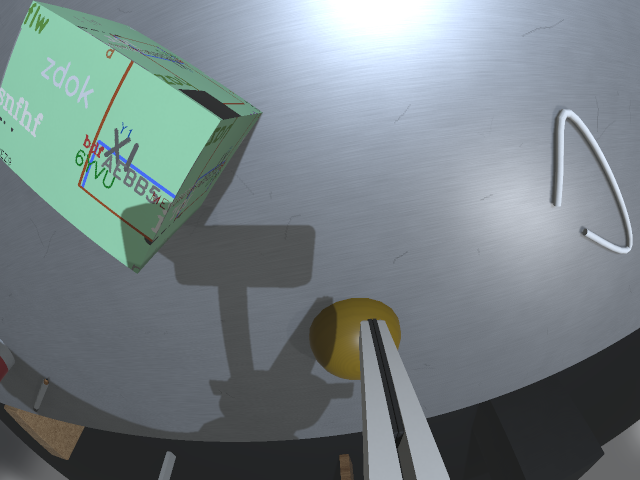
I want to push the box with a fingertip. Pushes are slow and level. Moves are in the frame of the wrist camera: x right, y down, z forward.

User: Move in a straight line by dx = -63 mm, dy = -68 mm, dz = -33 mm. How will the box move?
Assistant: It slides, and turns counterclockwise by about 20° (seen from above).

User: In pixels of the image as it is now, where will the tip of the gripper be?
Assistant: (149, 98)

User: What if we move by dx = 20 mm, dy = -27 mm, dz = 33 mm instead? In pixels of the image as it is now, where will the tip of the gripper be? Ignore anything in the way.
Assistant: (404, 245)

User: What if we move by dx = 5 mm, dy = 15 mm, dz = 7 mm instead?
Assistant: (378, 360)

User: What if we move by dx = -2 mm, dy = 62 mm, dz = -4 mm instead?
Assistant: (359, 473)

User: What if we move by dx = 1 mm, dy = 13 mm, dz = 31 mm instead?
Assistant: (360, 336)
